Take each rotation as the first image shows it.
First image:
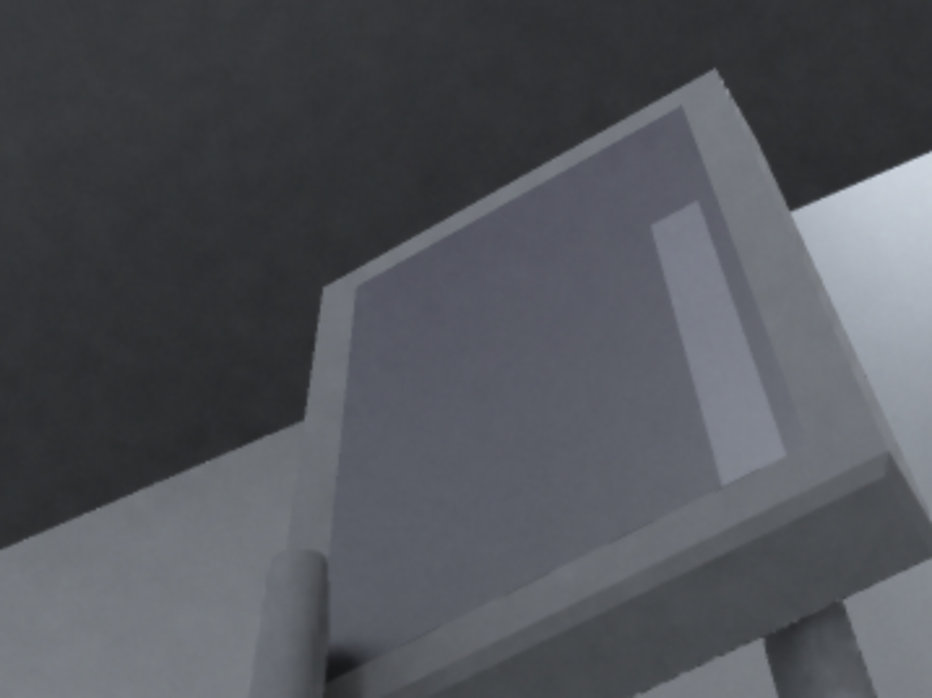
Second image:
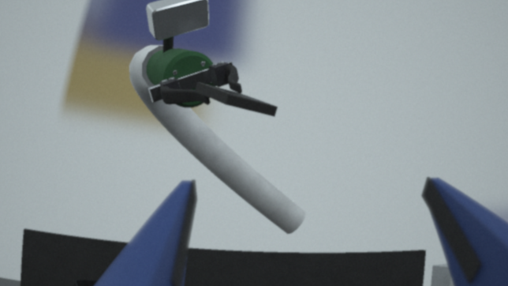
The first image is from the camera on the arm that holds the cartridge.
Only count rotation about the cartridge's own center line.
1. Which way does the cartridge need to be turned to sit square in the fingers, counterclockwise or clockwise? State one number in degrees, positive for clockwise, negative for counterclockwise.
32

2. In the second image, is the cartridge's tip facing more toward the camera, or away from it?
toward
